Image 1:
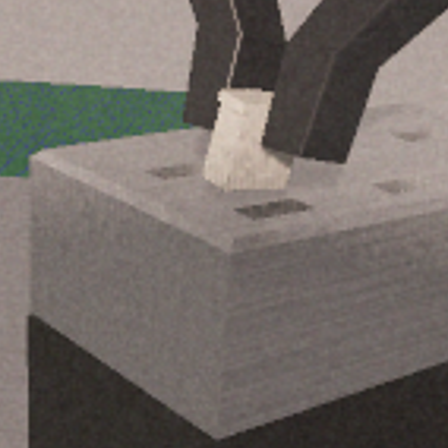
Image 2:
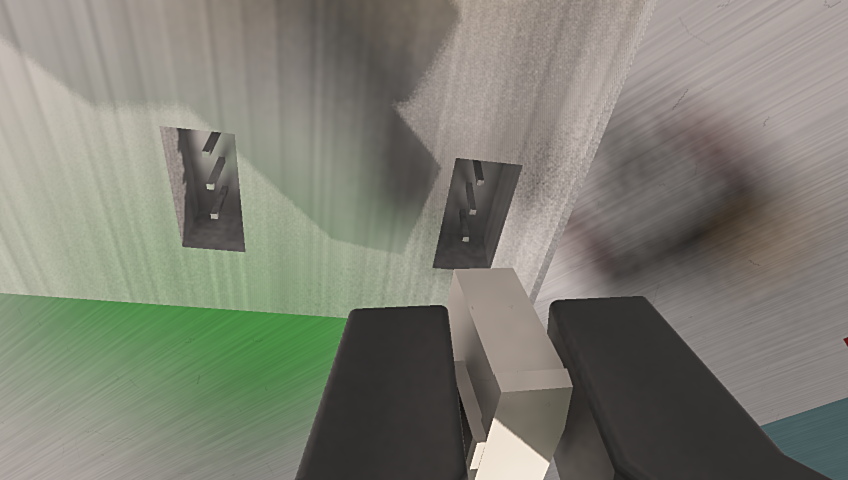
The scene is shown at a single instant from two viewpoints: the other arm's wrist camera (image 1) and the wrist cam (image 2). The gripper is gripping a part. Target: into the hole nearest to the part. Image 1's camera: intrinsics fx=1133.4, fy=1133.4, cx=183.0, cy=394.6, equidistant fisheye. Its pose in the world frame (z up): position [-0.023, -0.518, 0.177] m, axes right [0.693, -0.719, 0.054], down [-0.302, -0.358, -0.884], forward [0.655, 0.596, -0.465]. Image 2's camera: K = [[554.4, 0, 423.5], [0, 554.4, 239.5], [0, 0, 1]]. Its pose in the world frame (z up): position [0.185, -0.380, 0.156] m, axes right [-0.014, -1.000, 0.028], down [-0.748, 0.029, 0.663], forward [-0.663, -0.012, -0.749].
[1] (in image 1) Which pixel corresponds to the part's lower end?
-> [243, 183]
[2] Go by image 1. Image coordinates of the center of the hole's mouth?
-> [274, 208]
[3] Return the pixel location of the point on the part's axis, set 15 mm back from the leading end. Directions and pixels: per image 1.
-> [264, 109]
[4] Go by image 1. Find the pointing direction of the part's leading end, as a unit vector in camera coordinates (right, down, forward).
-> [-0.24, 0.84, 0.49]
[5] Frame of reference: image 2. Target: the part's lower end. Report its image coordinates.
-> [470, 319]
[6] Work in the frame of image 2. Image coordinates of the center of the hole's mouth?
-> [474, 220]
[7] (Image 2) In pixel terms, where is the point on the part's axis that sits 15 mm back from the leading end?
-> [511, 429]
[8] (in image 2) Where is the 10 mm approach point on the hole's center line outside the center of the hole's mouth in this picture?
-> [483, 283]
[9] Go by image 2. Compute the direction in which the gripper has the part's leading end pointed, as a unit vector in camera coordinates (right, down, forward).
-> [-0.19, -0.58, 0.79]
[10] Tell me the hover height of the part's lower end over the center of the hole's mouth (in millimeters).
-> 7 mm
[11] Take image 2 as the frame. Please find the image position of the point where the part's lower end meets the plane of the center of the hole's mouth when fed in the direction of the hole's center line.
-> [465, 278]
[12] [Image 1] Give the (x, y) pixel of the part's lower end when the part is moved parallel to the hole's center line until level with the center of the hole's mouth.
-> [241, 217]
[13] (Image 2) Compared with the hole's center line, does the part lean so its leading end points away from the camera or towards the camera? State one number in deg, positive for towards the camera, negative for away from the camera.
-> -4
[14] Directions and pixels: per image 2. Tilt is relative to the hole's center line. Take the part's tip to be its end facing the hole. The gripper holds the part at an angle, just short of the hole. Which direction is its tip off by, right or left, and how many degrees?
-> Left, 10 degrees
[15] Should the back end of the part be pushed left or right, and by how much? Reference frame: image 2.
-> Left, 10°
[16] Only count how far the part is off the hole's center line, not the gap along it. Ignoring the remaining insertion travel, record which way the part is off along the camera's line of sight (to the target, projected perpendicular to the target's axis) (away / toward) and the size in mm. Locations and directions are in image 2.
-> Away, 9 mm
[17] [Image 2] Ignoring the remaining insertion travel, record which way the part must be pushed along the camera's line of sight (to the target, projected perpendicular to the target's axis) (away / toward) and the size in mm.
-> Toward, 9 mm
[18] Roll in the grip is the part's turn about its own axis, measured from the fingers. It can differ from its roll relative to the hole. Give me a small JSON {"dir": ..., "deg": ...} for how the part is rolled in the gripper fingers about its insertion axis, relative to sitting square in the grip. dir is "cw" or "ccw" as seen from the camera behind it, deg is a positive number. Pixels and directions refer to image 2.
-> {"dir": "cw", "deg": 9}
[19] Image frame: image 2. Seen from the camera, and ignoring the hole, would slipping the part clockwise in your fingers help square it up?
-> No
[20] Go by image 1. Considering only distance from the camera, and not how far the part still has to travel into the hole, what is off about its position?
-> It is too close to the camera
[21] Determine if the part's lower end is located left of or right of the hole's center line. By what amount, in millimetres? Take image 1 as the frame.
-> Left, 6 mm
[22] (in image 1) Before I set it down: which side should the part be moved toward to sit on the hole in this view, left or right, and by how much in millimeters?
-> Right, 6 millimeters
